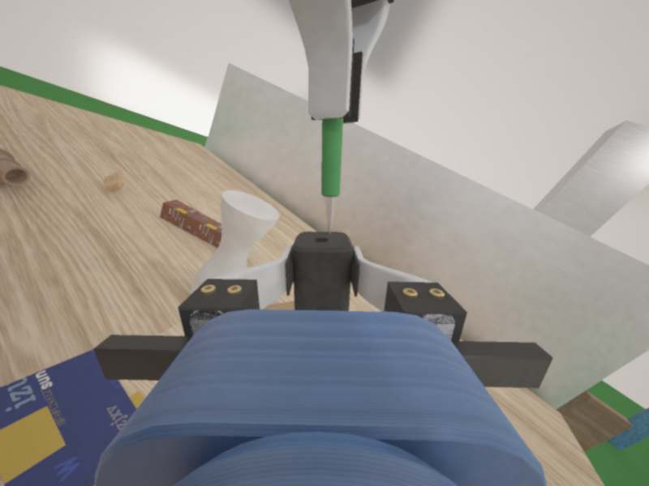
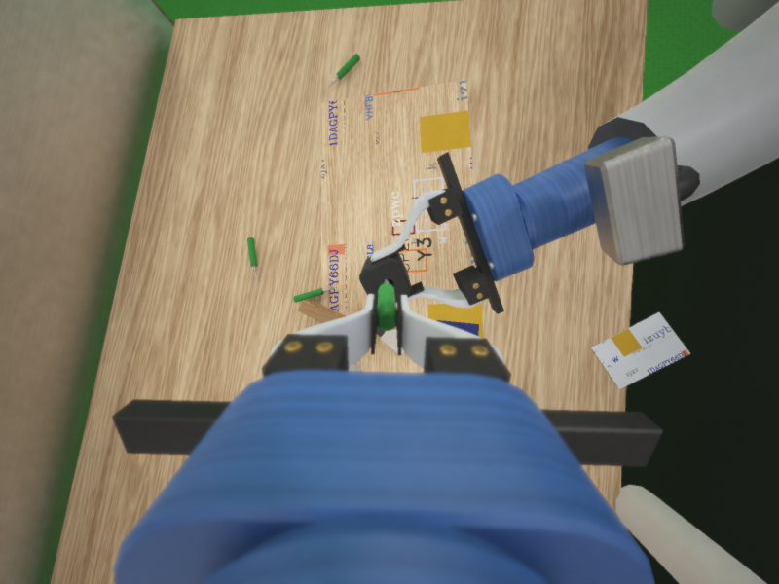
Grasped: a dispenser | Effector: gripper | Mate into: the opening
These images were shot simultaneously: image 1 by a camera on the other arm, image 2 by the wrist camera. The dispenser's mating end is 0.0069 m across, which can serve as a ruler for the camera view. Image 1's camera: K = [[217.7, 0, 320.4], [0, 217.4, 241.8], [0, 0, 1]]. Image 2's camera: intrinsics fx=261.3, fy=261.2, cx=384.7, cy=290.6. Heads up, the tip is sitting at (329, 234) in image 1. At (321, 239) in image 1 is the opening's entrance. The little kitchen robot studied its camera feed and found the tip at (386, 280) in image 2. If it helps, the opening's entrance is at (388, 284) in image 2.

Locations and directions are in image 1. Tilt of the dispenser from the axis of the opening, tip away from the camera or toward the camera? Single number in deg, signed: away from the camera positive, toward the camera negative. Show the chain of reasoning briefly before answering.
If it were straight, the dispenser would be seen about 73° from end-on
It's seen about 71° from end-on
Its rear end leans 73 - 71 = 2° toward the camera, so its tip points away from the camera
Answer: +2
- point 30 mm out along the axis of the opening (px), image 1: (321, 182)
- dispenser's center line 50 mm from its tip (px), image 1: (332, 129)
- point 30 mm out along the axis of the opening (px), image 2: (388, 300)
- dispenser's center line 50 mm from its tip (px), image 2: (386, 309)
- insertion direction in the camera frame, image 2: [0.02, -0.34, 0.94]
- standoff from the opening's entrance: 3.4 mm
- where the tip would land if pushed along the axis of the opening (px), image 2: (386, 278)
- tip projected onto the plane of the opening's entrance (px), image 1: (329, 240)

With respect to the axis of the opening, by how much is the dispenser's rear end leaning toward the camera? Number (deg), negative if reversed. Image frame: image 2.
+1
